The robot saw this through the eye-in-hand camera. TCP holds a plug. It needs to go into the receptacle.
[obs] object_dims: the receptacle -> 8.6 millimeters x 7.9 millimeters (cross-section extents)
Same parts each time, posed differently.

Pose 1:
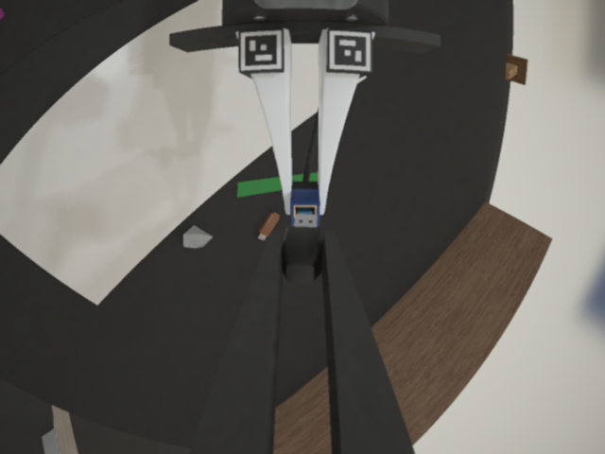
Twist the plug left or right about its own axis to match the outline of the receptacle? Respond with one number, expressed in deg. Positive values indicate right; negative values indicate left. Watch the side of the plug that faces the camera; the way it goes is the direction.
0

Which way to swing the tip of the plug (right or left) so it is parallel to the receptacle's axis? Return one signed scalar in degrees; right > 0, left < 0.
-4

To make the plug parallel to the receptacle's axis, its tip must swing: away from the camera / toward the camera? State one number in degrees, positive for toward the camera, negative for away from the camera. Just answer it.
2

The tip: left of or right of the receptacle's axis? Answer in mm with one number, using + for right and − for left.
1

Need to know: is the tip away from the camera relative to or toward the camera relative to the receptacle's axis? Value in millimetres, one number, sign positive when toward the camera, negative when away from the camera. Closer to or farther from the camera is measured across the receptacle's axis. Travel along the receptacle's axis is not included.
4

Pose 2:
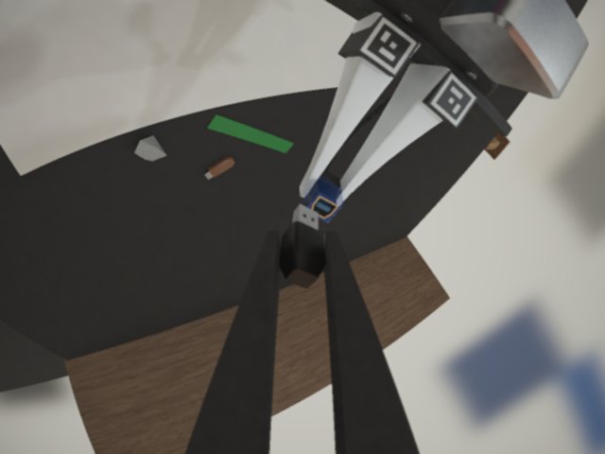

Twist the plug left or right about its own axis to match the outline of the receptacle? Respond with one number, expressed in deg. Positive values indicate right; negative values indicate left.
0

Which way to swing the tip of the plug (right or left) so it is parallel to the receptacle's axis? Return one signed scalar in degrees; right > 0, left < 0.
0

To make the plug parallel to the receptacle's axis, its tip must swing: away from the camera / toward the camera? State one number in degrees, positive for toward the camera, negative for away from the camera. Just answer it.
-2

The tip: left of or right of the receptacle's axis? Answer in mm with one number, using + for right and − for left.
-8

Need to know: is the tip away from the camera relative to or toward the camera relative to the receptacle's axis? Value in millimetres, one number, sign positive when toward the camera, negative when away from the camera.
5

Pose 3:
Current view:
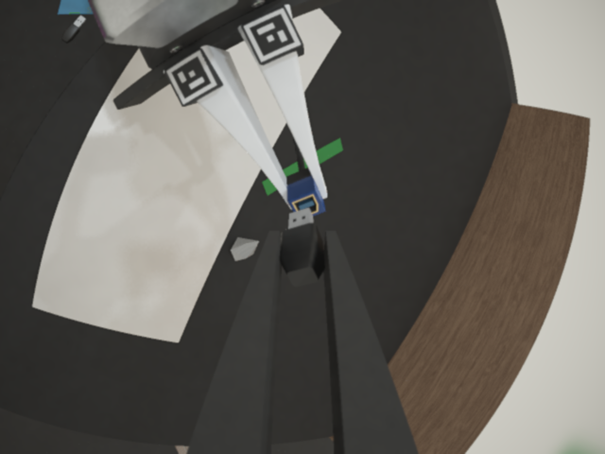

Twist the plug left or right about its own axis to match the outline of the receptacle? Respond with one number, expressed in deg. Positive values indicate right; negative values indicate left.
-3

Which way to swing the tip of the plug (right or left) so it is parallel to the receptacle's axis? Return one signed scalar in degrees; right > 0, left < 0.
-3

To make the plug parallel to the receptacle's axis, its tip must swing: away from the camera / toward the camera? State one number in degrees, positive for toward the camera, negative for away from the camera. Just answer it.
1

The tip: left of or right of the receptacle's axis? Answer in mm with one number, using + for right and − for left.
-2

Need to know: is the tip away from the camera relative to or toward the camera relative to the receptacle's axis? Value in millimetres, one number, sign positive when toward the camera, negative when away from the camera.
3

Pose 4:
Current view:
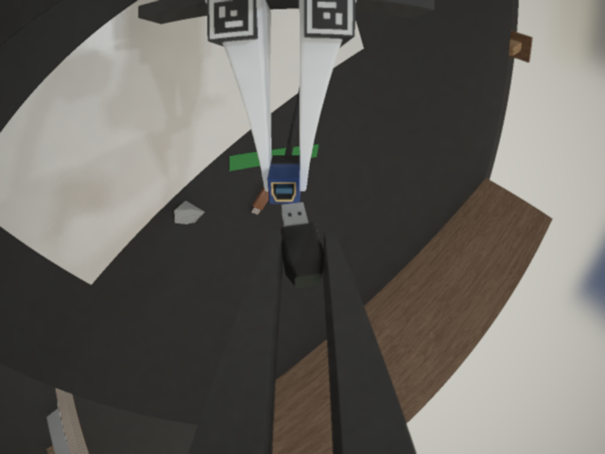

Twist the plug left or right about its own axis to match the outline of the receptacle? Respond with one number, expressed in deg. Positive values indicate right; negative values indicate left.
0

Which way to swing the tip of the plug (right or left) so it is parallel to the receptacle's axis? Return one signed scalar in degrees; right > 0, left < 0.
11

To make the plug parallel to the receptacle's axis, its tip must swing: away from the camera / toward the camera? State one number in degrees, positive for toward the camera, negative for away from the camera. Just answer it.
-9

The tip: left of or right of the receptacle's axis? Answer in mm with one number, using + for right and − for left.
4

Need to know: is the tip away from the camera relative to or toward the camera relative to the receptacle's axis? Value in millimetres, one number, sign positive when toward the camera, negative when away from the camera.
-2

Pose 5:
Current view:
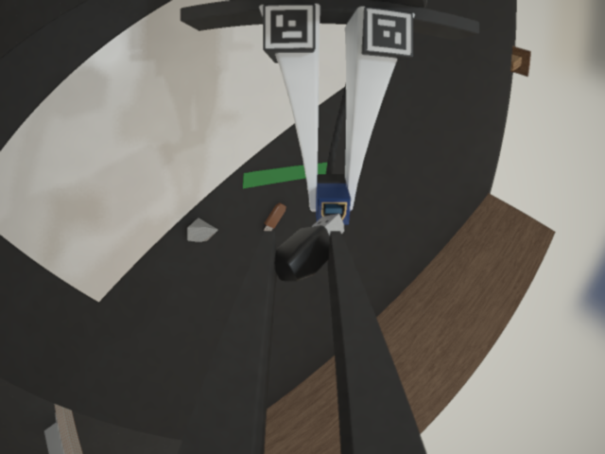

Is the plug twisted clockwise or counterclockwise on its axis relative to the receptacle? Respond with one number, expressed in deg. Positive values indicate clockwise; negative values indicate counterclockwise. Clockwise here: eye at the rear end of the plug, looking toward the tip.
-30

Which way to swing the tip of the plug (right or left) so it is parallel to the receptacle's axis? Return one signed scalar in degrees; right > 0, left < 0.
-34

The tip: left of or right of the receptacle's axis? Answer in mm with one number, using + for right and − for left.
0

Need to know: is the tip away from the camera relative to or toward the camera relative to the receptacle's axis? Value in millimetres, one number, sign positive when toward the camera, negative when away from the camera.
-2

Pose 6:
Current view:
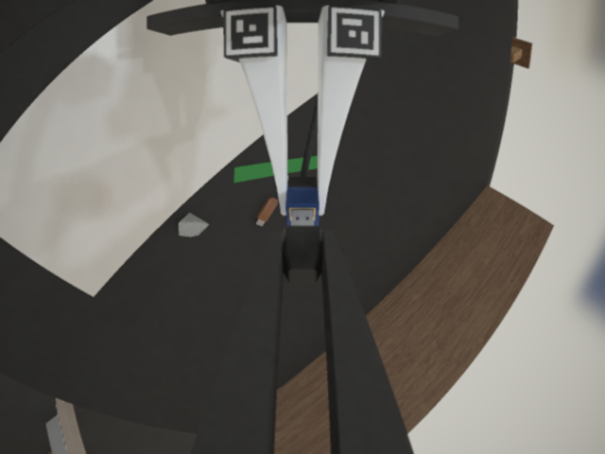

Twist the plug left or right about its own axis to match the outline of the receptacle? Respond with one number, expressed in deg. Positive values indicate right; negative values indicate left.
0

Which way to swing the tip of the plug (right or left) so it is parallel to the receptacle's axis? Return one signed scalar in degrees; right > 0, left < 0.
0

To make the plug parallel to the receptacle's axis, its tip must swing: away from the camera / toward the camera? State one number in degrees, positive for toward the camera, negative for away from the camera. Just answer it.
0

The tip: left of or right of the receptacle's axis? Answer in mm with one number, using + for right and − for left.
0

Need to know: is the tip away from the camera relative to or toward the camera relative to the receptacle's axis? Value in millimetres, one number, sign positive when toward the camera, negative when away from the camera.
0

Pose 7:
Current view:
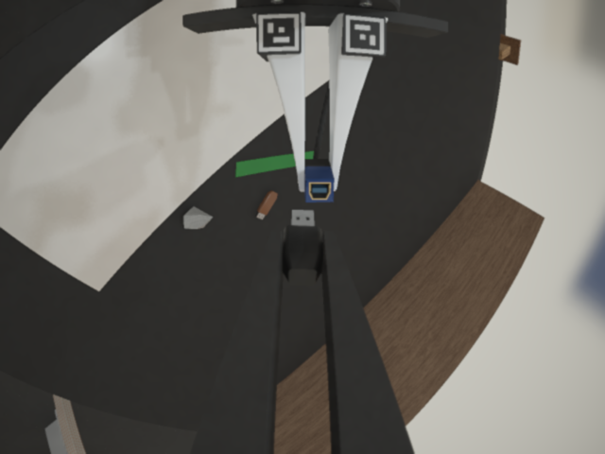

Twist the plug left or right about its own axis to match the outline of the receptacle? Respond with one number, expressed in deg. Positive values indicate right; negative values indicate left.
-3

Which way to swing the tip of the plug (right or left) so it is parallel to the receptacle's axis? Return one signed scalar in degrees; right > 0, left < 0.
-2

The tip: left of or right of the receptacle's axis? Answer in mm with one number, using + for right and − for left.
-8

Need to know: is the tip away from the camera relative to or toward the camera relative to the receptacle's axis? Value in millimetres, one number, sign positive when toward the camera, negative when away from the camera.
2

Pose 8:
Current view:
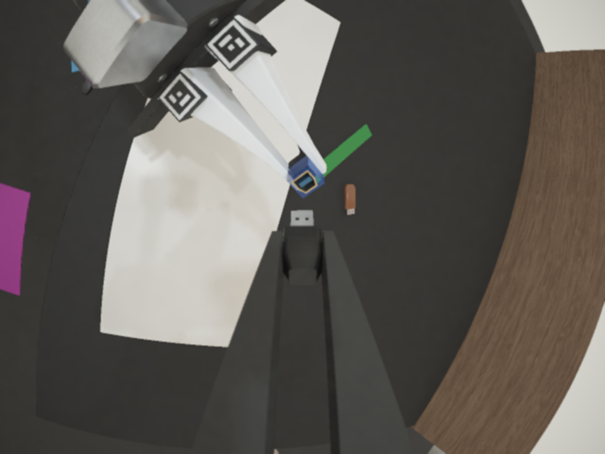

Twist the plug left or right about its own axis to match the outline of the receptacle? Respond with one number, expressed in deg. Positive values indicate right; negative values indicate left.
-39

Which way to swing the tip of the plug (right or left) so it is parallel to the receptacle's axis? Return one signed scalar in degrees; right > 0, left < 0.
1

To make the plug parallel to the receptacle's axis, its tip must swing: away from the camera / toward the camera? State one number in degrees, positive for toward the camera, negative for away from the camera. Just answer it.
0

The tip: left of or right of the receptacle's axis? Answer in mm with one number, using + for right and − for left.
-2

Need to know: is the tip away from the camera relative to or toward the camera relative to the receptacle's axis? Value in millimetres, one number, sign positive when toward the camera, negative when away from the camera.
-1
